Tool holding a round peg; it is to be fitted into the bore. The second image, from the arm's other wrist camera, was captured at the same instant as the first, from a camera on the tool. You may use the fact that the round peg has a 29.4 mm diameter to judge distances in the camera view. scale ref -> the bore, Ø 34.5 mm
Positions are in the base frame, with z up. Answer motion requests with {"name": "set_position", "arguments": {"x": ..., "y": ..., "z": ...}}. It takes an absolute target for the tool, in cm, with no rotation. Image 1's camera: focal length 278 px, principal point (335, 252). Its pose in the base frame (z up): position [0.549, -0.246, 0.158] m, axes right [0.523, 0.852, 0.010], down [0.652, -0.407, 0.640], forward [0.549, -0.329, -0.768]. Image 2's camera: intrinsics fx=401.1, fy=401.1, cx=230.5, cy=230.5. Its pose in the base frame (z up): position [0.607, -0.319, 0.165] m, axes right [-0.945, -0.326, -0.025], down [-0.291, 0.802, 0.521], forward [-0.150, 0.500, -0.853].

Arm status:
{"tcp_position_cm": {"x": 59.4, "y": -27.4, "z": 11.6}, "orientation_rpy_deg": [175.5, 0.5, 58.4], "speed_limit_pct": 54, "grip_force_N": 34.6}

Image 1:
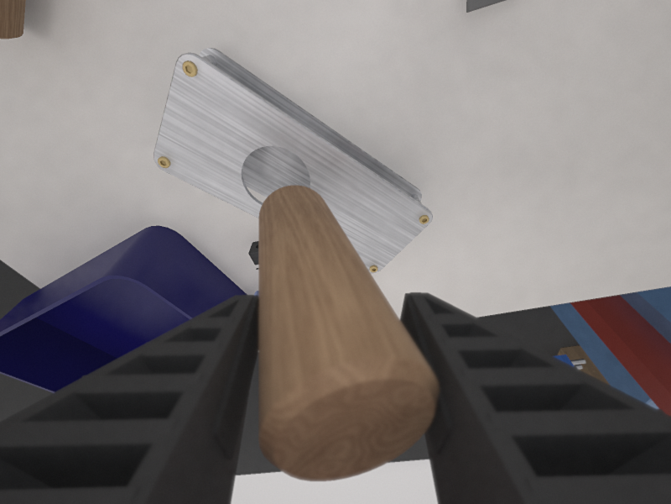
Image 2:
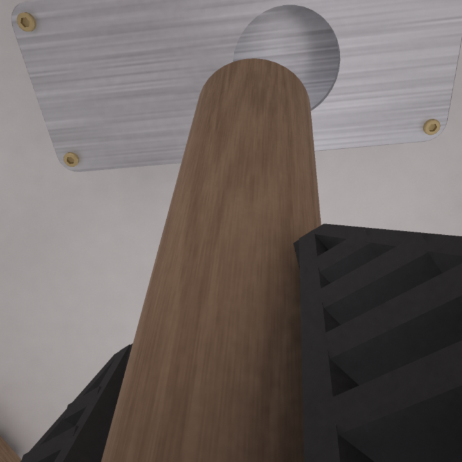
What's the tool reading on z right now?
11.6
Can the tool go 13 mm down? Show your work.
Now at {"x": 59.4, "y": -27.4, "z": 11.6}
Move by {"x": 0.0, "y": 0.0, "z": -1.3}
x: 59.4 + 0.0 = 59.4
y: -27.4 + 0.0 = -27.4
z: 11.6 - 1.3 = 10.3
Answer: {"name": "set_position", "arguments": {"x": 59.4, "y": -27.4, "z": 10.3}}
